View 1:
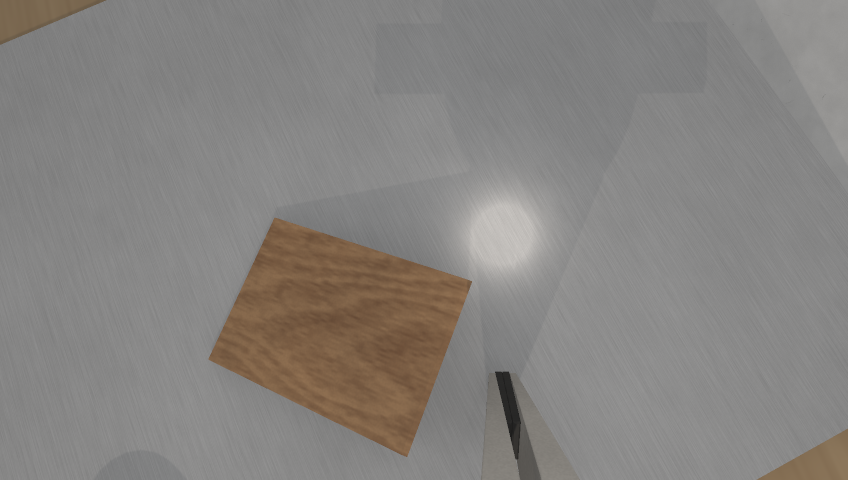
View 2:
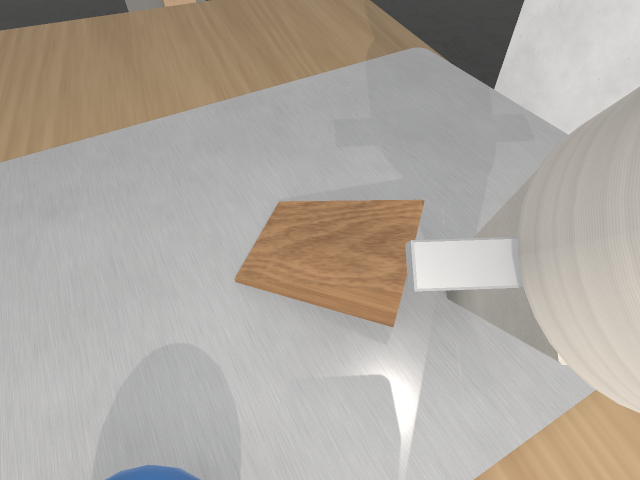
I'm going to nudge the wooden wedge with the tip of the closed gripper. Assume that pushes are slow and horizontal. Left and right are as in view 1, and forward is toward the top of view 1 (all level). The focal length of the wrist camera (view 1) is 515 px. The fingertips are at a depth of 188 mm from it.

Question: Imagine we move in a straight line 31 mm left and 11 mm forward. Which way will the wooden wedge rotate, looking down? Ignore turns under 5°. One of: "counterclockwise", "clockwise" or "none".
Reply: none
